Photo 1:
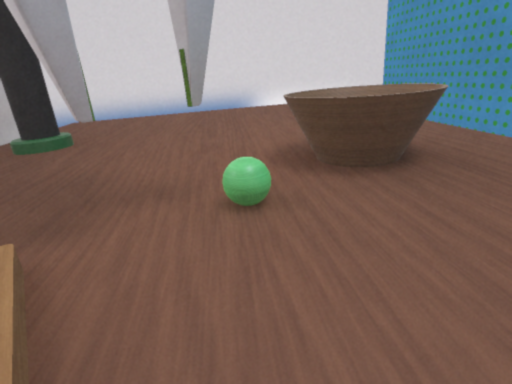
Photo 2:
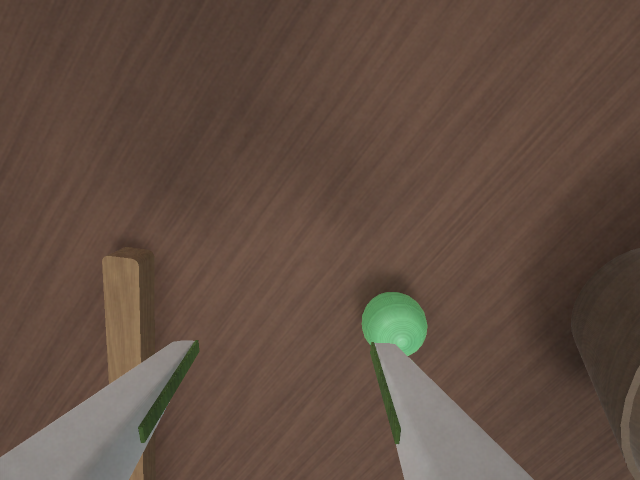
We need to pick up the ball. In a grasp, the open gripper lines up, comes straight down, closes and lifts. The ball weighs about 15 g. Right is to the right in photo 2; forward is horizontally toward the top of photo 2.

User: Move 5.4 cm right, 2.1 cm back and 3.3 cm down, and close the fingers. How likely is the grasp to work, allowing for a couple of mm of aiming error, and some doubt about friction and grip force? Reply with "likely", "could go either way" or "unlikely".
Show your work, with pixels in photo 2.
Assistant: Open fingertips: (340, 339) and (466, 341)
Their height above the table: 4.1 cm
Way in: clear.
Between the pads: nothing. They close 0.5 cm short of it.
Answer: unlikely
